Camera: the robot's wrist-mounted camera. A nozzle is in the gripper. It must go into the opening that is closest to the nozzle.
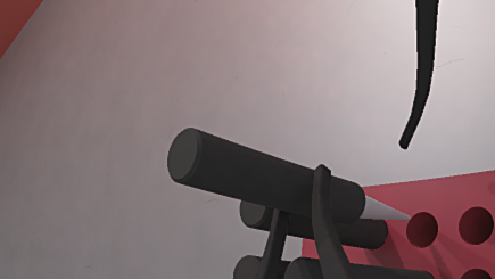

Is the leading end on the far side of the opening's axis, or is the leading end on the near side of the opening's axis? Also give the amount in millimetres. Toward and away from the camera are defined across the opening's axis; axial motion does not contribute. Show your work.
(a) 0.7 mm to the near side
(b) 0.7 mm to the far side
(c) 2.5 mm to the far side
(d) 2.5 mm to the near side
Leading end at (408,218), opening at (421,229)
Gap along the axis ≈ 9.3 mm
Pushed straight in, it lands at (419,220)
Its miss has a component of 4.7 px to the far side
Scale that way ≈ 1.88 px/mm
Offset = 4.7 / 1.88 = 2.5 mm
So: c

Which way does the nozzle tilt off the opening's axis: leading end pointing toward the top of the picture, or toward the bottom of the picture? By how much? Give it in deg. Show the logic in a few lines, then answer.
Leading end at (408,218)
50 mm back along its center line: (336,199)
If it were straight, that would be at (336,199)
The difference has a component of 0.0 px toward the top of the picture
At about 2.69 px/mm, that's 0.0 / 2.69 = 0.0 mm
Its back end leans asin(0.0 / 50) = 0° that way
So: 0°

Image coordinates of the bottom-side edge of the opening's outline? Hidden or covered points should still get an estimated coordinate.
(417,247)

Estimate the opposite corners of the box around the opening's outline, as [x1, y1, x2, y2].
[406, 211, 438, 248]

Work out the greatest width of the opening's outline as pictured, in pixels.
37

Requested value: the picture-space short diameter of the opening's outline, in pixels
31

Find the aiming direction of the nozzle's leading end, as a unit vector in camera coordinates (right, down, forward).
[0.61, 0.38, 0.69]

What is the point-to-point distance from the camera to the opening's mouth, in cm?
25.0 cm
